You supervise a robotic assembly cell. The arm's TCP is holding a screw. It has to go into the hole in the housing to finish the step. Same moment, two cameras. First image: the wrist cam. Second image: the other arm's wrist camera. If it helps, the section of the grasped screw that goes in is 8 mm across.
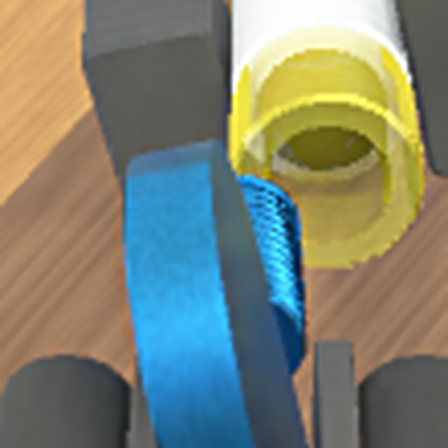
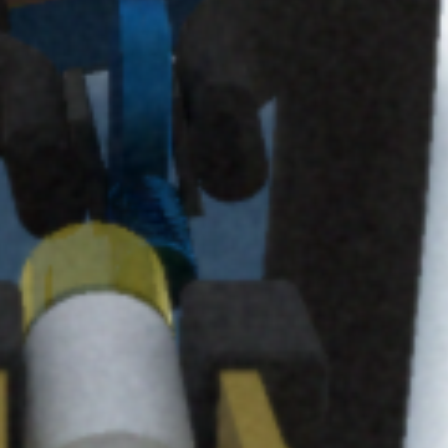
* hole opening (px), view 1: (327, 185)
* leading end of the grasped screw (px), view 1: (242, 226)
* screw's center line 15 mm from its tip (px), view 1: (242, 338)
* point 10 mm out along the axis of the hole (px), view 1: (332, 255)
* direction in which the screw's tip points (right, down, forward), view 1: [0.00, -0.54, 0.84]
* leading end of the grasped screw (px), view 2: (156, 279)
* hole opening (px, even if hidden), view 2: (92, 285)
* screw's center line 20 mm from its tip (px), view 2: (141, 190)
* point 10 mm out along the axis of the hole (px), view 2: (88, 238)
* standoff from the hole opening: 2.3 mm
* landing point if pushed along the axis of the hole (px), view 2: (158, 290)
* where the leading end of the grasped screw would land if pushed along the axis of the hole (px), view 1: (242, 210)

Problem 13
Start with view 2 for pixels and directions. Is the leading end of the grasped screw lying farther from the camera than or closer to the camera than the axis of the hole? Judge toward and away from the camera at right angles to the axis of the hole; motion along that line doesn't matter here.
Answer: farther

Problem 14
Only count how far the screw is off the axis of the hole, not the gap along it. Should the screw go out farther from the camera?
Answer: No

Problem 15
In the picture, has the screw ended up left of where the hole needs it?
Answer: No

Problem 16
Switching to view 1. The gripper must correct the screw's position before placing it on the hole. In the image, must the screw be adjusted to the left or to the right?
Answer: To the right

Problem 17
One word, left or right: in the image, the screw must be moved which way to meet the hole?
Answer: right
